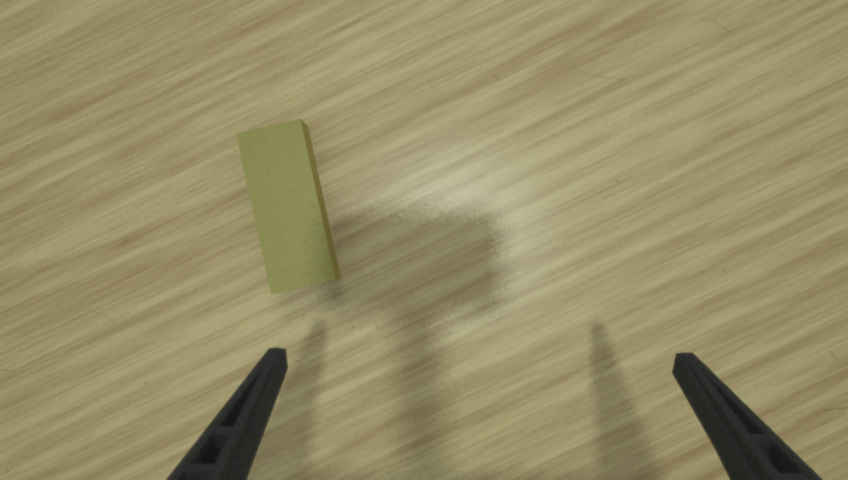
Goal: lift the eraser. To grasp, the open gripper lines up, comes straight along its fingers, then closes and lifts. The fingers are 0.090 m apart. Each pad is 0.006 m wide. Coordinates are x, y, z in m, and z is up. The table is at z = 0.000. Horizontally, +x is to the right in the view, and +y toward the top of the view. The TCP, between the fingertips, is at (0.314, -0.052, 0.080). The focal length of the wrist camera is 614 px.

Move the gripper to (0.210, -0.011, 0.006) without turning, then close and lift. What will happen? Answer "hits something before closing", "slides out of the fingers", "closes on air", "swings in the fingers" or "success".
hits something before closing
